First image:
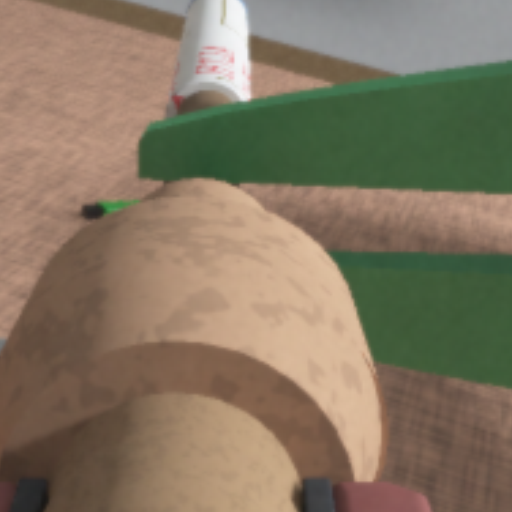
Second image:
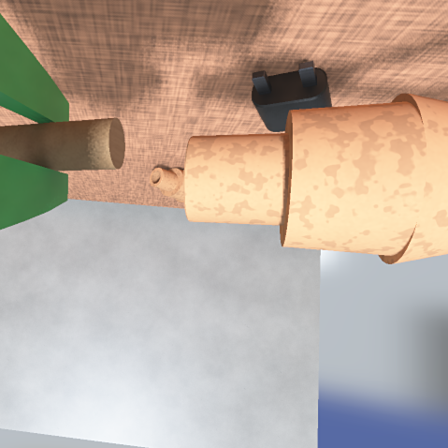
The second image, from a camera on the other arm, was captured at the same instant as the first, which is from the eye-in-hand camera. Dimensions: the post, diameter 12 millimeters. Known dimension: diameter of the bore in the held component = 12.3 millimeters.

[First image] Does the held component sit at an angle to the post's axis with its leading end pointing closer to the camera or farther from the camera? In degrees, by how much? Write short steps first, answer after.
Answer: If it were straight, the held component would be seen about 23° from end-on
It's seen about 22° from end-on
Its back end leans 23 - 22 = 1° closer to the camera, so its leading end points farther from the camera
=> farther, 1 degree
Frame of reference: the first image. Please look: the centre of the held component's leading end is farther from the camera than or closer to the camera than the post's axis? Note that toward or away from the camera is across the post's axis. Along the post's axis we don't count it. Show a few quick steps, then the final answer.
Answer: The first image: leading end at (198, 257), post at (194, 267)
The second image: leading end at (190, 179), post at (117, 143)
Let g be the gap along the axis, d the offset away from the first image's camera, and s the offset to the right in the first image
s ≈ 0.4 mm
In the first image it looks -1.1 mm out along the axis: 0.4 g + 0.92 d = -1.1
In the second image it looks 15.8 mm out along the axis: 0.95 g + 0.08 d - 0.31 s = 15.8
Solving: g = 17.5 mm, d = -8.8 mm
=> closer
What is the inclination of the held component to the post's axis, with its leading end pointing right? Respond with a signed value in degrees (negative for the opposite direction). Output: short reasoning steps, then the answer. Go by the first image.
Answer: Leading end at (198, 257)
30 mm back along its center line: (186, 387)
If it were straight, that would be at (186, 395)
The difference has a component of 0.8 px left
At about 11.54 px/mm, that's 0.8 / 11.54 = 0.1 mm
Its back end leans asin(0.1 / 30) = 0° that way
=> 0
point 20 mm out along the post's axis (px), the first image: (188, 340)
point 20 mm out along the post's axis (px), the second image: (203, 139)
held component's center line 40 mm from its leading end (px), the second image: (403, 180)
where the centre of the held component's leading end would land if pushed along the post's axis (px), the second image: (115, 180)
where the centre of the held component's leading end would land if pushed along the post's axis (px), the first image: (202, 202)
